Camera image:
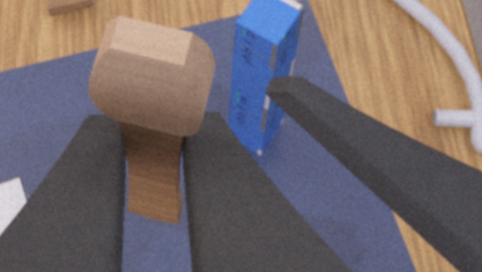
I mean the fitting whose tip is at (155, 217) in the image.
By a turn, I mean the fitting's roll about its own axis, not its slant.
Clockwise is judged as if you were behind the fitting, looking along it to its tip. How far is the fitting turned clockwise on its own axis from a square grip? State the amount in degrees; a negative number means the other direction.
16

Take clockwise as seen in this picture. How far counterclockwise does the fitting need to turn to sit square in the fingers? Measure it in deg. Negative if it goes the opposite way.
16
